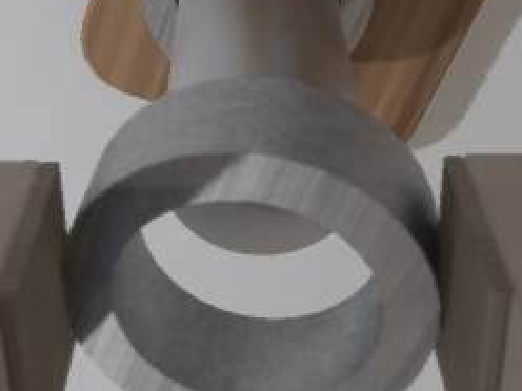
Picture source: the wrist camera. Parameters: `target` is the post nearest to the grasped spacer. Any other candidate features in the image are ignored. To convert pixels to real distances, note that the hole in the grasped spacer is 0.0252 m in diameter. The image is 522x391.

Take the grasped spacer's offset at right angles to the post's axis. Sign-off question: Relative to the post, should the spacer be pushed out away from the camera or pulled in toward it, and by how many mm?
Out away from the camera, 1.7 mm
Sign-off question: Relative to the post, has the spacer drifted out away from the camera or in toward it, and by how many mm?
In toward the camera, 1.7 mm
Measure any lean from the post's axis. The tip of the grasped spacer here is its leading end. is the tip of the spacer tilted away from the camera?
no
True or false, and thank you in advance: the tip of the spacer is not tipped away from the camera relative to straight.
True
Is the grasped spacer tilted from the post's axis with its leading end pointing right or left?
right
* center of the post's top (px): [263, 170]
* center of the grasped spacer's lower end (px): [261, 226]
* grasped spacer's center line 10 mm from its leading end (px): [248, 292]
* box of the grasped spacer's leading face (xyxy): [92, 75, 438, 350]
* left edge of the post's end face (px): [159, 174]
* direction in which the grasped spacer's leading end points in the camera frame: [0.15, -0.60, 0.78]
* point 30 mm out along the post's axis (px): [269, 346]
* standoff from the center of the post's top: 13.4 mm
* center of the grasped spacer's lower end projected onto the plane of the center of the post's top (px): [259, 158]
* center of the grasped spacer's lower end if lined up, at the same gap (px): [265, 239]
